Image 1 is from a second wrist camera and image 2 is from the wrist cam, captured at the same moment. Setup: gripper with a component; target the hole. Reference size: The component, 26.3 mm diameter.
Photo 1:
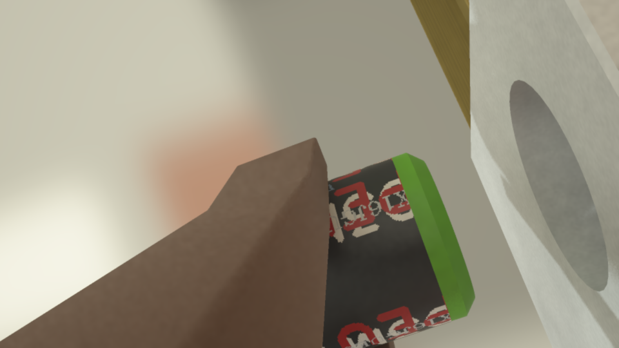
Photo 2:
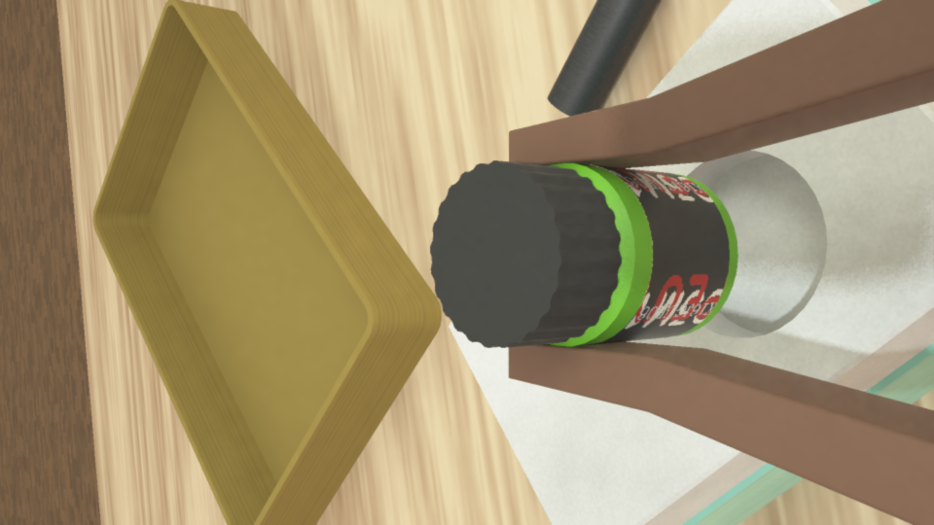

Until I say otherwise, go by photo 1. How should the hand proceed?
Shift the component 2 mm nearer to the camera. Then slide it straight in.
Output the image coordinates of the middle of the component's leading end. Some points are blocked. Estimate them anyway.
[448, 228]
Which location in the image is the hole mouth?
[553, 184]
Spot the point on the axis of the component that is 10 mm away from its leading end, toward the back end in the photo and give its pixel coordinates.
[386, 249]
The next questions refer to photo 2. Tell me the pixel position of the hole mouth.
[737, 244]
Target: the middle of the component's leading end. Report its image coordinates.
[673, 255]
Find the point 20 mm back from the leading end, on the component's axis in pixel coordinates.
[594, 254]
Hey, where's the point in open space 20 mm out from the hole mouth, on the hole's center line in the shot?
[669, 243]
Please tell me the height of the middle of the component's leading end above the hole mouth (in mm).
16
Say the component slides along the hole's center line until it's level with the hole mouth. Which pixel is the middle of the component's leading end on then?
[728, 255]
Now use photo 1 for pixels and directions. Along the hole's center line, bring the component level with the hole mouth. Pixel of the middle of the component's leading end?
[552, 192]
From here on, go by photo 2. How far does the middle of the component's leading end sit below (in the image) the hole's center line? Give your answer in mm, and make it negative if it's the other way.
2
